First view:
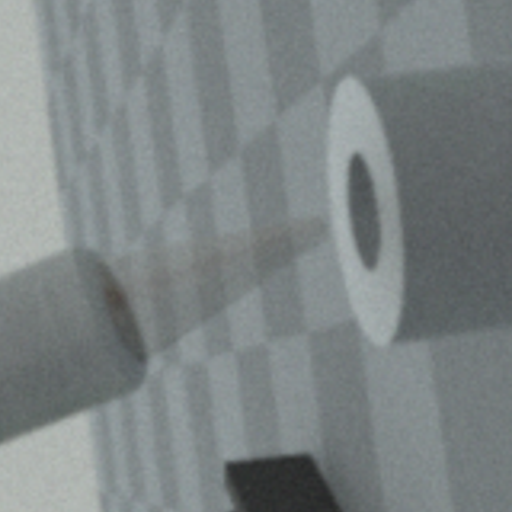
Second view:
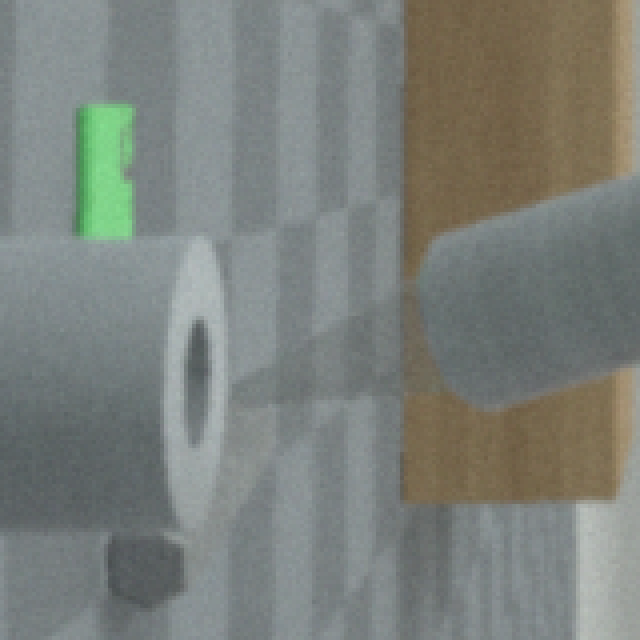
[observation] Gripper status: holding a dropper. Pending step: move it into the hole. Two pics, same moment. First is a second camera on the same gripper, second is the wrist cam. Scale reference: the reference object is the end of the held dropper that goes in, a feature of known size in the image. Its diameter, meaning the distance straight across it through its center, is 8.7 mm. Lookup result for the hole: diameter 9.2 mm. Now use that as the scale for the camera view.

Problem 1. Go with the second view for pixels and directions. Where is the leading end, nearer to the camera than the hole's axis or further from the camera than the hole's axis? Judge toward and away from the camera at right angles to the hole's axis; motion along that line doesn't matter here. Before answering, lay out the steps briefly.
The second view: leading end at (237, 394), hole at (197, 383)
The first view: leading end at (326, 225), hole at (363, 211)
Let g be the gap along the axis, d the offset away from the second view's camera, and s the offset downward in the second view
s ≈ 0.8 mm
In the second view it looks 2.8 mm out along the axis: 0.98 g + 0.2 d = 2.8
In the first view it looks 0.7 mm across the axis (down is positive): -1.0 d + 0.02 s = 0.7
Solving: g = 3.0 mm, d = -0.7 mm
Answer: Nearer
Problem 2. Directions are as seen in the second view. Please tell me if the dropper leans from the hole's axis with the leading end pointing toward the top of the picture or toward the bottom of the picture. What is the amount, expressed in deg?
15 degrees down
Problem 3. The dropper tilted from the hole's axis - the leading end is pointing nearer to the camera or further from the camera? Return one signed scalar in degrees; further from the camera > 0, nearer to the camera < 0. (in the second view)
17
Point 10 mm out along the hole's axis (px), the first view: (230, 227)
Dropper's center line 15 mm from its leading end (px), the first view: (142, 301)
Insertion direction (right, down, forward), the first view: [0.99, -0.12, -0.06]
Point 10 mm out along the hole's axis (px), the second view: (340, 381)
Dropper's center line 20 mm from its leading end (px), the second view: (495, 313)
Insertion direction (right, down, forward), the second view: [-1.00, 0.00, -0.04]
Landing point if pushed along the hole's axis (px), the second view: (194, 395)
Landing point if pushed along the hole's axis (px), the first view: (367, 220)
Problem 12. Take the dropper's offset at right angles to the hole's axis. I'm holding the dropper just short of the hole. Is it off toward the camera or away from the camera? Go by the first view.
It's off toward the camera.
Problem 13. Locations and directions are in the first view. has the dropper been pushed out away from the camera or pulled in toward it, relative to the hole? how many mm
pulled in toward the camera, 0.8 mm
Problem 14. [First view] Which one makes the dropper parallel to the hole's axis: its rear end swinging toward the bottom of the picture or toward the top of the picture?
Up
